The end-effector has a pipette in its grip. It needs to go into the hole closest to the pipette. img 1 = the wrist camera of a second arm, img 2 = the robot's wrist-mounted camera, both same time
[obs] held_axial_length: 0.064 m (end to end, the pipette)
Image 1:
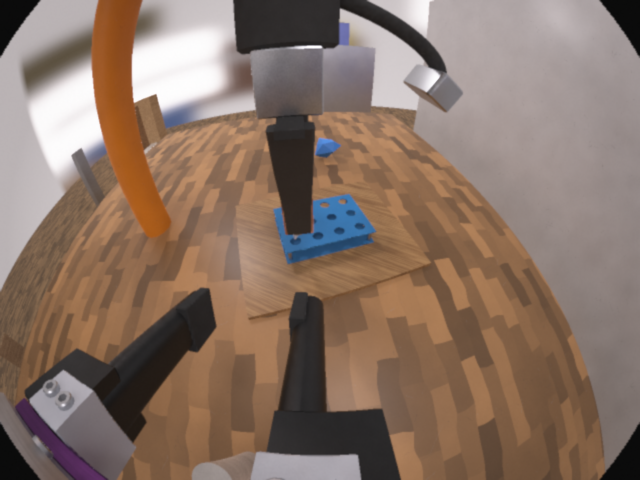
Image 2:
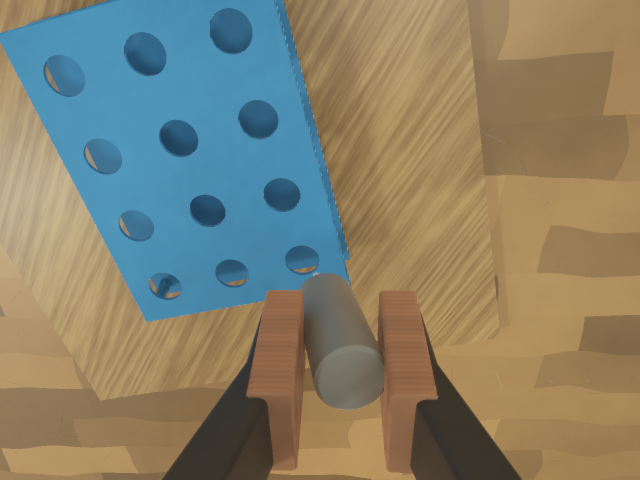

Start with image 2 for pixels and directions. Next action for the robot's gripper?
Swing the pipette's rear end 9° to the left and 11° away from the viewer, pivoting on its tip. Shift the pipette 6 mm to the left and 1 mm away from the viewer. Then slide it straight in.
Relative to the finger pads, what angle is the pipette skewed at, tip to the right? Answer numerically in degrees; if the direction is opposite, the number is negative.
-10
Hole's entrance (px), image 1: (295, 240)
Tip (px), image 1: (295, 238)
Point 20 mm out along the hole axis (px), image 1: (294, 228)
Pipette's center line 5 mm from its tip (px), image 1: (295, 235)
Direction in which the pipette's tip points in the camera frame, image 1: [-0.19, 0.56, 0.81]
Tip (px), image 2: (316, 275)
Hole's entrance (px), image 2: (302, 260)
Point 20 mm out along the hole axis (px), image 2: (298, 292)
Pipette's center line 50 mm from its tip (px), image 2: (342, 350)
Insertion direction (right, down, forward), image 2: [0.04, -0.51, 0.86]
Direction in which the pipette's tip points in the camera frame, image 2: [-0.14, -0.34, 0.93]
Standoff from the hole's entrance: 10 mm
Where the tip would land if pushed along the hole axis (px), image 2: (317, 260)
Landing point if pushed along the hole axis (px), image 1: (295, 244)
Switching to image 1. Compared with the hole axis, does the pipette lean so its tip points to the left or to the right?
Left
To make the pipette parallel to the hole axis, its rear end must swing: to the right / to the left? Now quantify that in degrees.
Left, 9°
